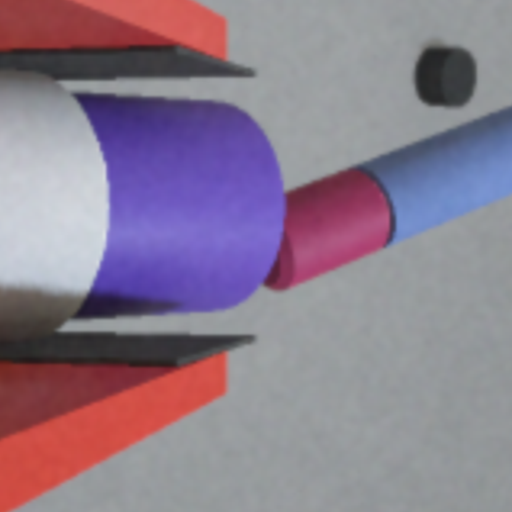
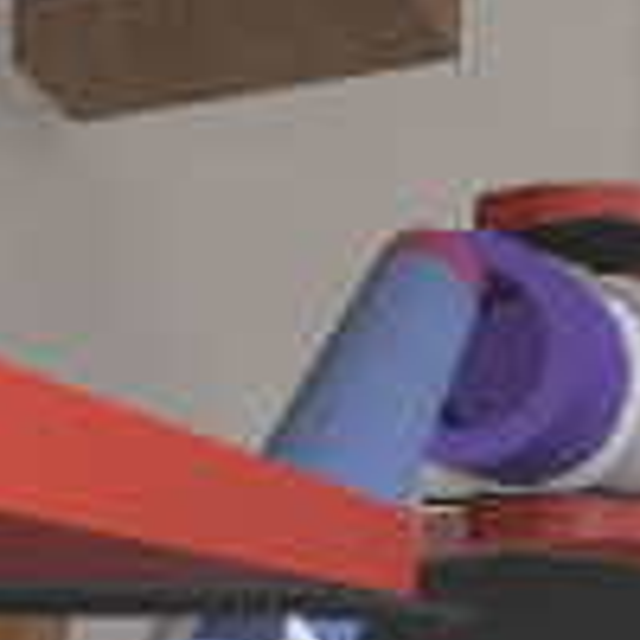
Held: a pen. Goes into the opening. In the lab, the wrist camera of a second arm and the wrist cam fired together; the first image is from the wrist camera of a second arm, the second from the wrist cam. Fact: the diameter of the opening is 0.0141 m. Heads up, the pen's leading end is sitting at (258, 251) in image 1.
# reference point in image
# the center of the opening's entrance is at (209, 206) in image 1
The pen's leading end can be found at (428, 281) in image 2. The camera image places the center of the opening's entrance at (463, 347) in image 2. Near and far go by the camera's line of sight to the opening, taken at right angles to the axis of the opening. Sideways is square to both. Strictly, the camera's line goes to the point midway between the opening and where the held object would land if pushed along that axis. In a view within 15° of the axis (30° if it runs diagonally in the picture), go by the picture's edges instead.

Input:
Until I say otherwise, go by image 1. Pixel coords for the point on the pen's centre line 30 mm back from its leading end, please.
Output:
(469, 166)
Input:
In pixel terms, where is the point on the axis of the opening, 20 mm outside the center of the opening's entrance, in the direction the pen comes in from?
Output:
(345, 206)
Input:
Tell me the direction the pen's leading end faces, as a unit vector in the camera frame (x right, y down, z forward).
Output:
[-0.79, 0.31, -0.53]
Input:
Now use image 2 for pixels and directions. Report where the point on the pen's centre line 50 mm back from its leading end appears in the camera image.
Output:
(373, 397)
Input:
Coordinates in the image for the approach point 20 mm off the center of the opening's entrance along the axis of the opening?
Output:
(400, 316)
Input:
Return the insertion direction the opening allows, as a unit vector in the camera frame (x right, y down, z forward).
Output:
[0.24, 0.01, 0.97]
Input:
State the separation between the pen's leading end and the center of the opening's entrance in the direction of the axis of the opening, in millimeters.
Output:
8 mm
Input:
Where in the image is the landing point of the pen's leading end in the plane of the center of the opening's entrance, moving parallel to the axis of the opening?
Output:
(452, 294)
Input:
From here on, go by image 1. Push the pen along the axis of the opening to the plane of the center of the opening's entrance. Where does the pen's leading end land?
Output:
(201, 253)
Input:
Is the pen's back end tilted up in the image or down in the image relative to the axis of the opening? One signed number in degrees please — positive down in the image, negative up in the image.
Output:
-18
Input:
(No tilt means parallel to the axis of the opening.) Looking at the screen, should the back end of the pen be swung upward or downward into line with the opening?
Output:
downward
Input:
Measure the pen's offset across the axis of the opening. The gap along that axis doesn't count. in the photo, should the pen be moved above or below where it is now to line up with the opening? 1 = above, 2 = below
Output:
1
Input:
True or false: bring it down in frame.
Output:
False
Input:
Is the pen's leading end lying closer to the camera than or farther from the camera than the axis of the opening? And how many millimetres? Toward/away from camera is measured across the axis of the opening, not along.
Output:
Farther, 1 mm
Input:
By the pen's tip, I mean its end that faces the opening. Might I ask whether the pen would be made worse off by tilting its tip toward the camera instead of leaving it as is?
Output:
No
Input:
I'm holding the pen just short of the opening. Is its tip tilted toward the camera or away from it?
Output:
Away from the camera.
